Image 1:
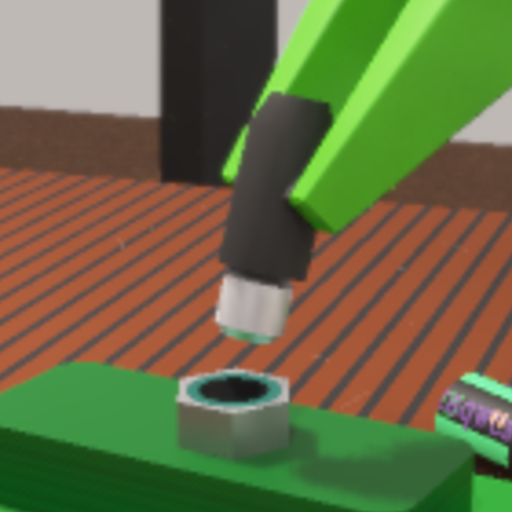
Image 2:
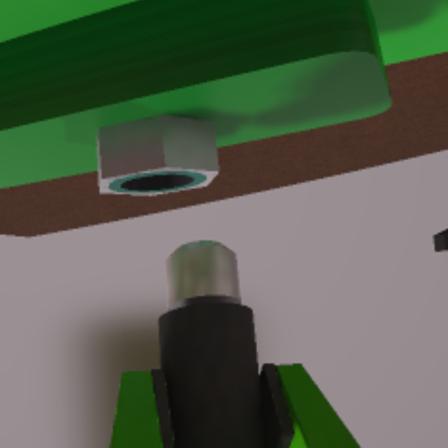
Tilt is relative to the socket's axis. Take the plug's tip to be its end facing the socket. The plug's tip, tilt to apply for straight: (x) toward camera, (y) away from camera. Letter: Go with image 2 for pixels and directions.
x
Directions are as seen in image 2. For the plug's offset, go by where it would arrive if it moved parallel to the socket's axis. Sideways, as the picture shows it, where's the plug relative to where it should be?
Too far right
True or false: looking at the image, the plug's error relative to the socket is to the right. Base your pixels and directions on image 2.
True
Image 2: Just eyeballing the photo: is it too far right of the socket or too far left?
It's too far right.
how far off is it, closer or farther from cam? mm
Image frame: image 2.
farther, 2.6 mm
